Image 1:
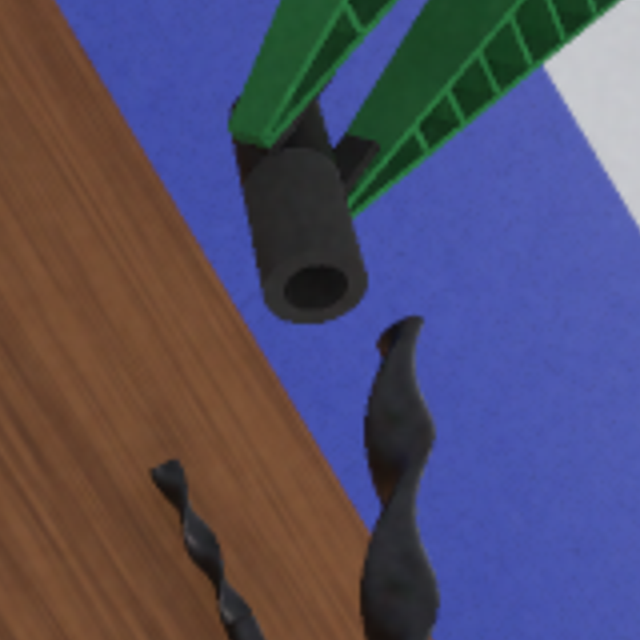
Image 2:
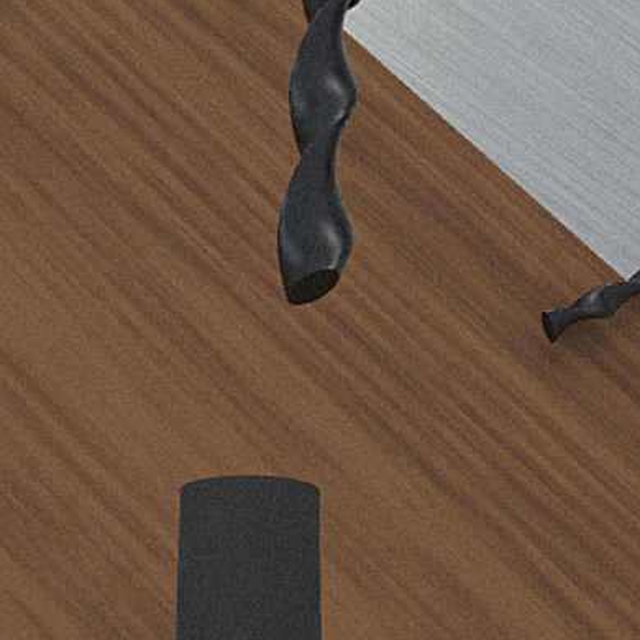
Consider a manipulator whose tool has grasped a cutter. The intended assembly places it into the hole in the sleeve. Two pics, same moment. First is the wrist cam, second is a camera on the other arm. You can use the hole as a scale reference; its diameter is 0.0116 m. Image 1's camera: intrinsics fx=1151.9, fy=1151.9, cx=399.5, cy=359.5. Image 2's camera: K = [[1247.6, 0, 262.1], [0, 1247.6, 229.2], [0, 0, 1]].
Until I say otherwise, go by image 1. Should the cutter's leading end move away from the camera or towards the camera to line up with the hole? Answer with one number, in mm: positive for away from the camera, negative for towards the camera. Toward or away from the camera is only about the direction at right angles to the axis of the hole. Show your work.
Image 1: leading end at (399, 333), hole at (315, 288)
Image 2: leading end at (312, 287), hole at (250, 491)
Let g be the gap along the axis, d the offset away from image 1's camera, and s the offset to the right in image 1
s ≈ 11.6 mm
In image 1 it looks 9.9 mm out along the axis: 0.73 g + 0.68 d - 0.03 s = 9.9
In image 2 it looks 8.1 mm across the axis (right is positive): -0.97 d - 0.23 s = 8.1
Solving: g = 24.4 mm, d = -11.1 mm
So: 11.1
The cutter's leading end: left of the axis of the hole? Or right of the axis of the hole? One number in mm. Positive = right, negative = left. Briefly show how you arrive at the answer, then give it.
Leading end at (399, 333), hole at (315, 288)
Gap along the axis ≈ 24.4 mm
Pushed straight in, it lands at (369, 228)
Its miss has a component of 66.9 px right
Scale that way ≈ 5.75 px/mm
Offset = 66.9 / 5.75 = 11.6 mm
So: 11.6
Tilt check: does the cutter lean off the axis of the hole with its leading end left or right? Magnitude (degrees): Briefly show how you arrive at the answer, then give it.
Leading end at (399, 333)
50 mm back along its center line: (399, 627)
If it were straight, that would be at (482, 617)
The difference has a component of 82.5 px left
At about 7.71 px/mm, that's 82.5 / 7.71 = 10.7 mm
Its tail end leans asin(10.7 / 50) = 12° that way, so its leading end points right
So: right, 12°
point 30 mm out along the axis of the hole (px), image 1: (347, 420)
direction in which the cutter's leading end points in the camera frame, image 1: [0.00, -0.77, 0.63]
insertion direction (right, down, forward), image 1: [-0.21, -0.75, 0.62]
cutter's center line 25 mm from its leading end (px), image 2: (321, 144)
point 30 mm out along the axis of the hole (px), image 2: (252, 285)
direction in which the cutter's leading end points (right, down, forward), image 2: [-0.07, 0.81, -0.58]
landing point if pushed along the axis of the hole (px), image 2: (314, 467)
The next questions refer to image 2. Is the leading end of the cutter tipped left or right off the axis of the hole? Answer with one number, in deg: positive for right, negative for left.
-4
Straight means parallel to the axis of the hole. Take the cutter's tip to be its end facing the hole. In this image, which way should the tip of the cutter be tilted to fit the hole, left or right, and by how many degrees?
Right, 4 degrees
